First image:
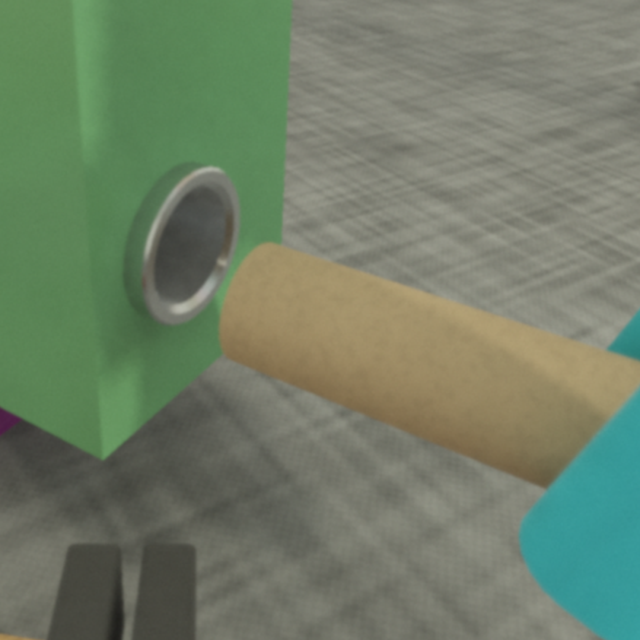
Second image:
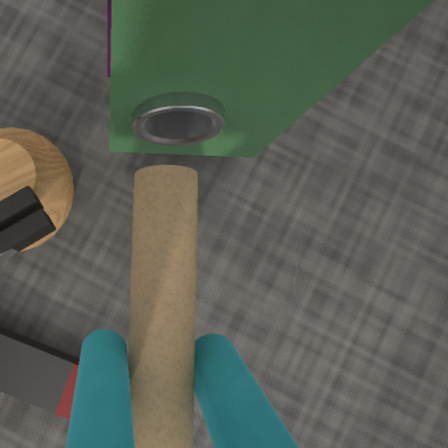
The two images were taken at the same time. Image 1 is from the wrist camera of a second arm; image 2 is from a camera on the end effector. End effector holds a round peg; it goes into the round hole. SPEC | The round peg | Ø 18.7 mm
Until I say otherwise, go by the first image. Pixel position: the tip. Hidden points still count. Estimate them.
(254, 301)

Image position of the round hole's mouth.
(196, 247)

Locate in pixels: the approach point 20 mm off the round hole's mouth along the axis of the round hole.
(306, 285)

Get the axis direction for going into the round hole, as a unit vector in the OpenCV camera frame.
[-0.85, -0.25, 0.46]

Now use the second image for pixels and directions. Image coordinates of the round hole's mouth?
(177, 129)

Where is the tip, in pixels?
(165, 175)

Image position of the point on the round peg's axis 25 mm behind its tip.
(163, 259)

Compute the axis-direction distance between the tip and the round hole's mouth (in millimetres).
12.4 mm

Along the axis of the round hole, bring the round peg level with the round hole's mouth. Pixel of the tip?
(166, 134)

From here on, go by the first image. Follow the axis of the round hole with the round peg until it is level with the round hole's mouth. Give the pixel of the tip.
(187, 277)

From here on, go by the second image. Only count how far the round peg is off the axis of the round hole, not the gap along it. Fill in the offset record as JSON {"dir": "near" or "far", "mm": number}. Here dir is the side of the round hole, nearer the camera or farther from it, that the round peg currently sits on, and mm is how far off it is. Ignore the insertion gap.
{"dir": "far", "mm": 3.8}

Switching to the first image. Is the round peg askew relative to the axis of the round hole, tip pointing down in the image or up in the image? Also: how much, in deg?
0°
